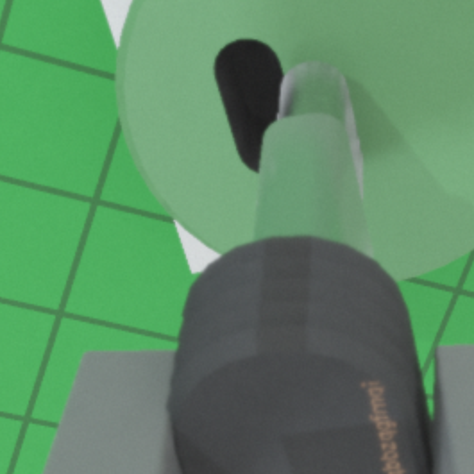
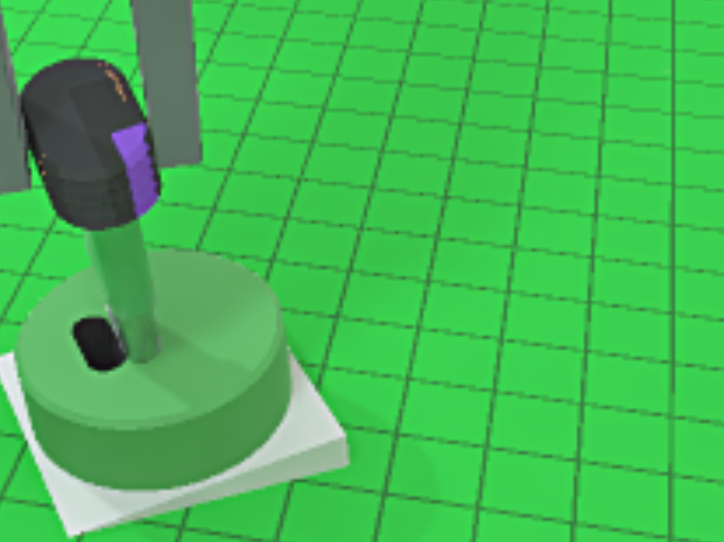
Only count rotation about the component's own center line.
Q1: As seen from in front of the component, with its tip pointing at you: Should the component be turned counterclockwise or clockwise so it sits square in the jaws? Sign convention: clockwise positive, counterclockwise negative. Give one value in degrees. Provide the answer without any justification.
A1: -11
